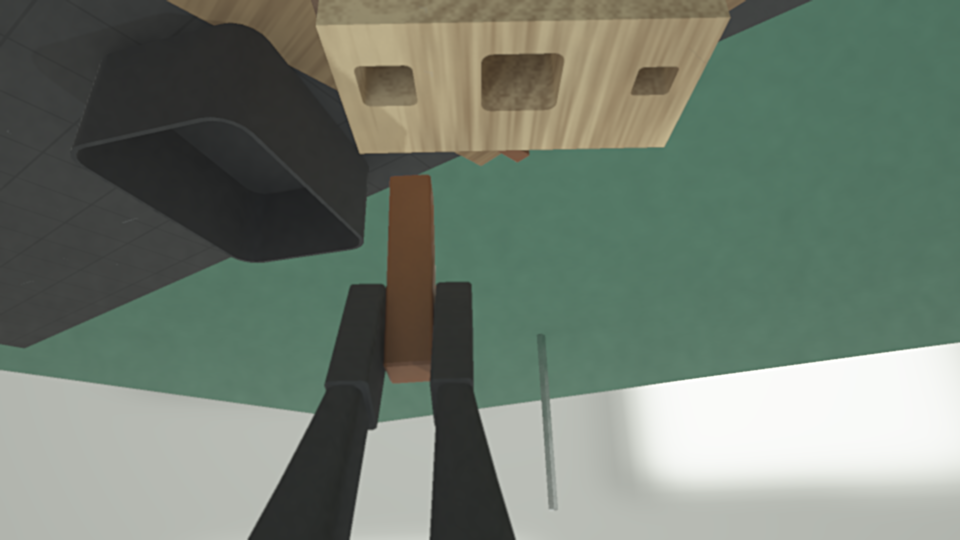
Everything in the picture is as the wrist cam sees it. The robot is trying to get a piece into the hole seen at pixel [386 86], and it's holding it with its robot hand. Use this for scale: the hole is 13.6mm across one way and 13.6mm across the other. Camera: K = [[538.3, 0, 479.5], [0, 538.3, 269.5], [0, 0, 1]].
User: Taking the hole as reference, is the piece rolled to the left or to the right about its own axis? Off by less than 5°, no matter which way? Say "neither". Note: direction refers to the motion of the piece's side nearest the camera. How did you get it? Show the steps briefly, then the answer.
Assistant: Across its tip, its midline runs from [394, 188] to [429, 186]
Matched to the hole, that would run from [394, 188] to [429, 186]
So it's rolled about 0°
Final answer: neither
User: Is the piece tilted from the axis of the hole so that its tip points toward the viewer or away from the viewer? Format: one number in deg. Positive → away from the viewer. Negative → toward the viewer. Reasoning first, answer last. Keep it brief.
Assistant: If it were straight, the piece would be seen about 58° from end-on
It's seen about 48° from end-on
Its rear end leans 58 - 48 = 10° toward the viewer, so its tip points away from the viewer
Final answer: 10
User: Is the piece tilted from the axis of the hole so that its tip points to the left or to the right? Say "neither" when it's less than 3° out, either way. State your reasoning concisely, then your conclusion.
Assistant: Tip at [412, 187]
50 mm back along its center line: [411, 339]
If it were straight, that would be at [407, 351]
The difference has a component of 3.1 px to the right
At about 3.95 px/mm, that's 3.1 / 3.95 = 0.8 mm
Its rear end leans asin(0.8 / 50) = 1° that way, so its tip points to the left
Final answer: neither
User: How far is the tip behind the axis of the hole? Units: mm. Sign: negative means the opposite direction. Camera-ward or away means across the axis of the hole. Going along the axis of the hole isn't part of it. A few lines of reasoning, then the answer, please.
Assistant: Tip at [412, 187], hole at [386, 86]
Gap along the axis ≈ 4.5 mm
Pushed straight in, it lands at [412, 174]
Its miss has a component of 84.3 px away from the viewer
Scale that way ≈ 2.31 px/mm
Offset = 84.3 / 2.31 = 36.5 mm
Final answer: 36.5
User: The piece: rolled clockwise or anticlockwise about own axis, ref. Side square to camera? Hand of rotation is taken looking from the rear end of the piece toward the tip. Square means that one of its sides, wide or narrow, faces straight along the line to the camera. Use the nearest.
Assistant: Anticlockwise
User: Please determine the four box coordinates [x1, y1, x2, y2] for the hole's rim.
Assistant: [352, 65, 418, 106]
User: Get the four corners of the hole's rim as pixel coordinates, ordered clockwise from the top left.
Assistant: [352, 66], [412, 65], [418, 105], [364, 106]
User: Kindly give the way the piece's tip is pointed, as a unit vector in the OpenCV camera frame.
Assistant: [-0.07, -0.84, 0.54]
